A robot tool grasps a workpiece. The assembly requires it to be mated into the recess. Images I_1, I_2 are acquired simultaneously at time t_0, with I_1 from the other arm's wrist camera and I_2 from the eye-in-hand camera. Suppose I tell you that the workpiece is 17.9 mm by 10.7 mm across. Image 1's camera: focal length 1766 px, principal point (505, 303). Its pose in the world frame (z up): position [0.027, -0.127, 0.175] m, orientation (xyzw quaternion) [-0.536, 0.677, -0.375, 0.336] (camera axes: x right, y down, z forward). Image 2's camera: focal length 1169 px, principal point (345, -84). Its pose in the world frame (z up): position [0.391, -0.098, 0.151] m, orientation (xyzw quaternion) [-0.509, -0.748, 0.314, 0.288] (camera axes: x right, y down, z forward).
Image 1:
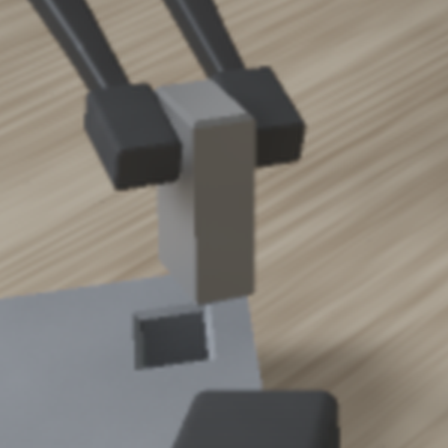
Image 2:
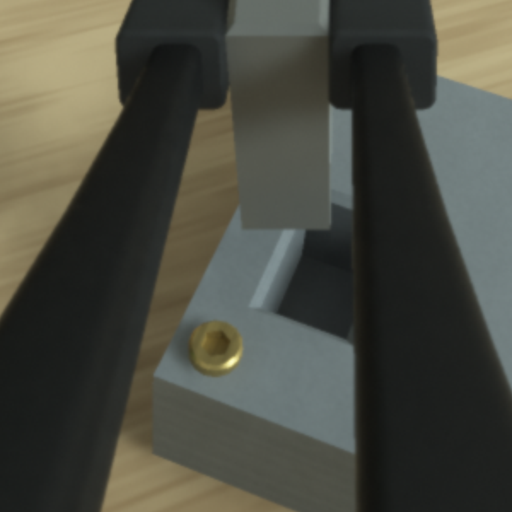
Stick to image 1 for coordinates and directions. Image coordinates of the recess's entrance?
(173, 334)

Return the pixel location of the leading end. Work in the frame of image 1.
(206, 281)

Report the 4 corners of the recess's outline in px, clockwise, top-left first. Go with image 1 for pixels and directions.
(139, 314), (203, 305), (208, 356), (141, 366)

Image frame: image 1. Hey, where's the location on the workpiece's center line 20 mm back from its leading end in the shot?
(204, 175)

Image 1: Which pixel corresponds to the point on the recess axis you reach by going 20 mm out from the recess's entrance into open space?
(156, 234)

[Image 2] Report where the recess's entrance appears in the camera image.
(328, 258)

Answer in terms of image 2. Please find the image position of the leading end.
(289, 176)

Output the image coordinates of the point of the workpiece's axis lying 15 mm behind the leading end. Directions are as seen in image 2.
(285, 93)

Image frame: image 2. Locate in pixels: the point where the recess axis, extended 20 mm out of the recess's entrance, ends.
(345, 161)

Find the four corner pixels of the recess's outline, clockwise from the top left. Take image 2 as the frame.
(311, 189), (390, 217), (347, 334), (260, 302)

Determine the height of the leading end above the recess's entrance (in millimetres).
11

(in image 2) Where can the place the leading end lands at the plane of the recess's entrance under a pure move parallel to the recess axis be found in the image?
(282, 226)

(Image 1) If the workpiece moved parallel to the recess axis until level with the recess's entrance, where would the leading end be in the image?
(215, 334)

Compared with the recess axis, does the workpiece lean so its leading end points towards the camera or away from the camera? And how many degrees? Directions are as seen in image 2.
2° towards

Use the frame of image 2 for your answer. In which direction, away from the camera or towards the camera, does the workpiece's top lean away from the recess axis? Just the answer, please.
away

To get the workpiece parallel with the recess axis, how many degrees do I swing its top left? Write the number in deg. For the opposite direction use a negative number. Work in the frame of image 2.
-7

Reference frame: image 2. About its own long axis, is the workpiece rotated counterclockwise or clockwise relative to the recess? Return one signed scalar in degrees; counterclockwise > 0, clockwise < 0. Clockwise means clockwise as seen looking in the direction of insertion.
+18

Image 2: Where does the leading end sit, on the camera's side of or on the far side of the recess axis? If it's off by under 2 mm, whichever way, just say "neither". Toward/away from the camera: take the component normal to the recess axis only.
far side

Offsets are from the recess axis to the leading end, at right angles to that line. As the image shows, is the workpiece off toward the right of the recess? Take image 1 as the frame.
Yes
